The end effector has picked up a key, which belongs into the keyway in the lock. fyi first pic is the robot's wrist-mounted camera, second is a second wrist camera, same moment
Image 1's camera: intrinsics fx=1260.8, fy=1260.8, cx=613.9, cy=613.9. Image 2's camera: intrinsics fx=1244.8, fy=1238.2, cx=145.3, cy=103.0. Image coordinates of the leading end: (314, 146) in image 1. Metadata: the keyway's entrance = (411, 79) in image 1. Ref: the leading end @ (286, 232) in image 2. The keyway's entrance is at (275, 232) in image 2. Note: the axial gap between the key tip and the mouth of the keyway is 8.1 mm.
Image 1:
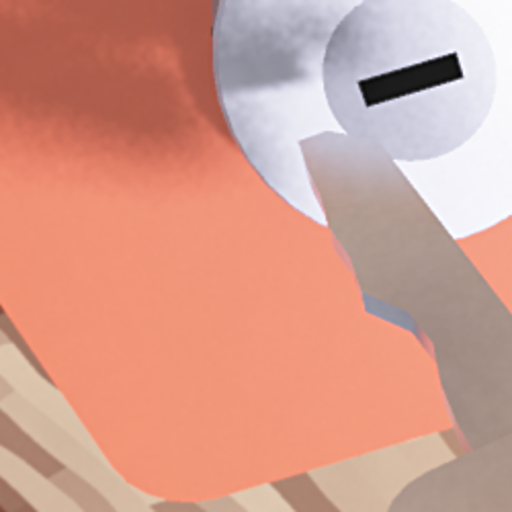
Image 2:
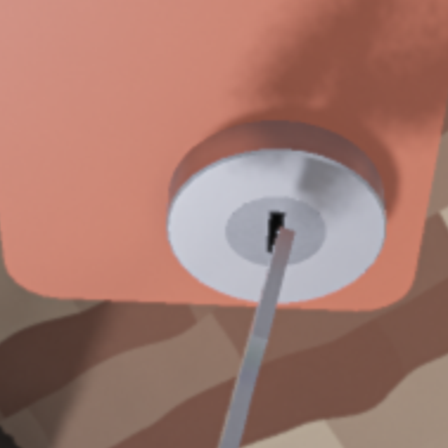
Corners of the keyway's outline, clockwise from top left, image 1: (356, 81), (456, 51), (464, 77), (366, 107)
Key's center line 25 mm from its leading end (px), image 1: (469, 357)
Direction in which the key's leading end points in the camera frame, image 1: [-0.52, -0.73, 0.43]
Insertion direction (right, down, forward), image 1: [-0.22, -0.72, 0.65]
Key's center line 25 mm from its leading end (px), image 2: (237, 411)
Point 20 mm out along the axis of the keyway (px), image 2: (277, 344)
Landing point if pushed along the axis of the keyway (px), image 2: (285, 190)
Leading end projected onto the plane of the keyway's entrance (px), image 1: (308, 98)
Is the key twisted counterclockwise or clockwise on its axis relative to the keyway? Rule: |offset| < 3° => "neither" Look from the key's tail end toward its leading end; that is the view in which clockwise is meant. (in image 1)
Clockwise
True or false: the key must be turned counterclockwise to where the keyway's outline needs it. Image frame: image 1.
True
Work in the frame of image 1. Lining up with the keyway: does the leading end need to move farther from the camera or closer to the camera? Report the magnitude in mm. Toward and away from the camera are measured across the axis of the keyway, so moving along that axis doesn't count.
Closer, 0.4 mm
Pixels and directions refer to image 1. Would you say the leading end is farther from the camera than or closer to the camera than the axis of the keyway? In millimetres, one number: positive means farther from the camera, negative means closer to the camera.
+0.4
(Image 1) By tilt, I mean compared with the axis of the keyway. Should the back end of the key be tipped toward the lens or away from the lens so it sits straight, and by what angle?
Toward the lens, 11°
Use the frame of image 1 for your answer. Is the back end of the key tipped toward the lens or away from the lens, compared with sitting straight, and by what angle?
Away from the lens, 11°
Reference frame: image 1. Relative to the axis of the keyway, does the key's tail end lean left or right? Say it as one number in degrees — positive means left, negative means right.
-19
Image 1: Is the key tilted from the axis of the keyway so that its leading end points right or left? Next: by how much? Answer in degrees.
Left, 19°
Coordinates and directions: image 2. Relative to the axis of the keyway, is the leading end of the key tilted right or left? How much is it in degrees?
Right, 15°
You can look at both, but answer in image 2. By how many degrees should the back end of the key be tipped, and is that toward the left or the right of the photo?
15°, toward the right.
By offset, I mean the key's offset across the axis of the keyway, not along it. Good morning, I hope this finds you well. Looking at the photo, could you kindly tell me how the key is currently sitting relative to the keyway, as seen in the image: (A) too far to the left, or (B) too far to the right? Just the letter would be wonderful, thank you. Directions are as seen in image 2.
B
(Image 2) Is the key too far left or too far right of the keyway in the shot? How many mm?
Right, 1.5 mm
